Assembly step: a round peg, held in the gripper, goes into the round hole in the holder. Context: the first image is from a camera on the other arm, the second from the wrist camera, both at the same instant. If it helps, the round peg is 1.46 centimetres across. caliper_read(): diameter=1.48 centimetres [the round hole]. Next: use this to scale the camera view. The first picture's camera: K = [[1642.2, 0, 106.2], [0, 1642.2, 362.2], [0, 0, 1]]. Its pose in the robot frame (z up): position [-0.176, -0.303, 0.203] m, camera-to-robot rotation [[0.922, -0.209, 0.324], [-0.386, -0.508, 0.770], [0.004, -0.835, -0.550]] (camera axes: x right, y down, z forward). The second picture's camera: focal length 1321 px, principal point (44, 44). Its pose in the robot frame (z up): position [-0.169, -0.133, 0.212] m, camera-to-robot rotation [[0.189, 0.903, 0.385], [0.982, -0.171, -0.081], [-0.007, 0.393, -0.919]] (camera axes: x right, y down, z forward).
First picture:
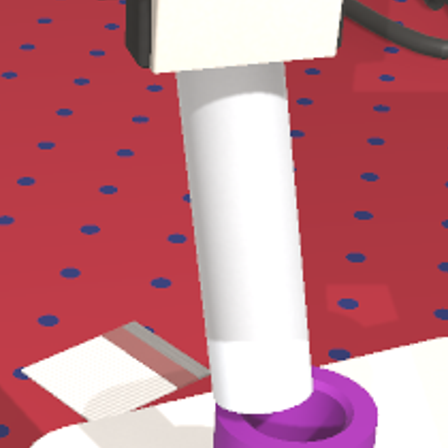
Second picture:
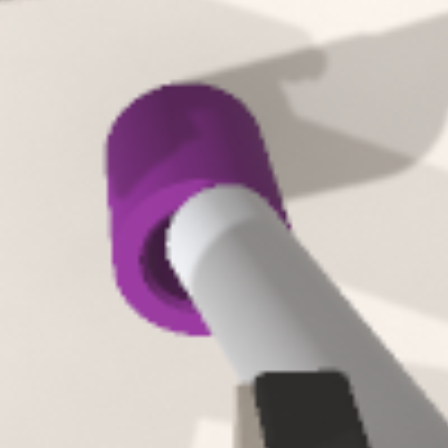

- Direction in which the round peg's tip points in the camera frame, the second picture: [-0.18, -0.29, 0.94]
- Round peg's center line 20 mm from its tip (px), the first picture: (249, 264)
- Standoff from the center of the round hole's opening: 2.5 mm
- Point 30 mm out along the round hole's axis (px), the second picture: (232, 408)
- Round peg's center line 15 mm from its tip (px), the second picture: (261, 293)
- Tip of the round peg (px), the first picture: (262, 391)

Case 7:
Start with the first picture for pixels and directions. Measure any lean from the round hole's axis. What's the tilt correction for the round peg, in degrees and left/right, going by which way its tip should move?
9° left

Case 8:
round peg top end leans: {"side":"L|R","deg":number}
{"side":"L","deg":9}
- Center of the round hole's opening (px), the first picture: (296, 408)
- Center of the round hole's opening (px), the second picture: (204, 259)
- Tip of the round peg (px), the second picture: (222, 238)

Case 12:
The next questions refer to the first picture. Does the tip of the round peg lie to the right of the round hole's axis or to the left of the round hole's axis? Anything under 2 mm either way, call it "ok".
Left

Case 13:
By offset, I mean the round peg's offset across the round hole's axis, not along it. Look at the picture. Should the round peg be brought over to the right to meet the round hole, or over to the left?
right
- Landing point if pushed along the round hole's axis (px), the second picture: (220, 228)

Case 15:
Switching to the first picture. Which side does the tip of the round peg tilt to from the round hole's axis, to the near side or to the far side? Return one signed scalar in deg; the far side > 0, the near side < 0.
-8

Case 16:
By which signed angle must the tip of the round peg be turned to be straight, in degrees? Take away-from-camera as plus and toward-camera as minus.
+8°
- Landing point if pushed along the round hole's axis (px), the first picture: (261, 405)
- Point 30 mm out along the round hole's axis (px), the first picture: (311, 229)
